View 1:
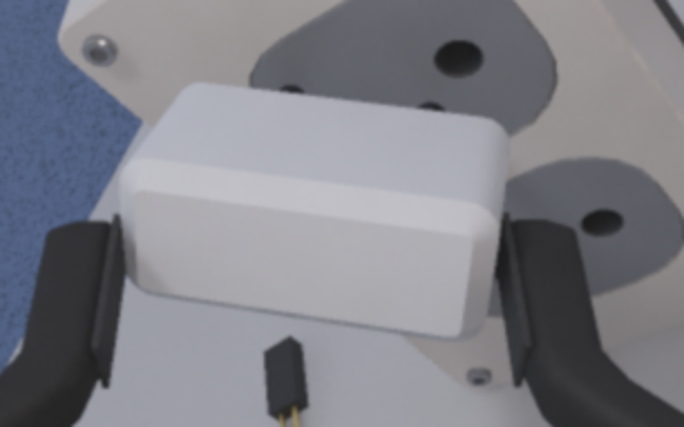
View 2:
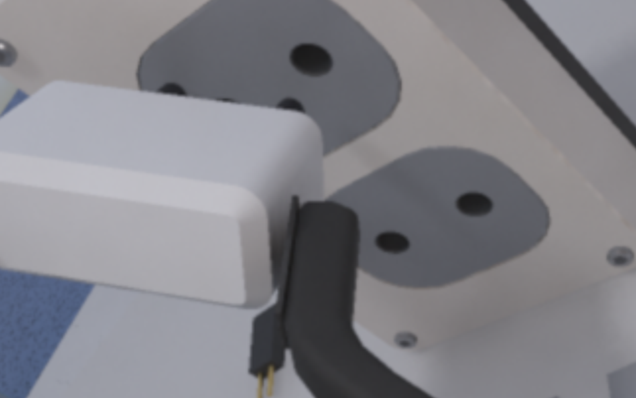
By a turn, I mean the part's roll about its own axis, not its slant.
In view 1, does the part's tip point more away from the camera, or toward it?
away
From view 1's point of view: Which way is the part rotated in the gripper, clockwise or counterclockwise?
clockwise
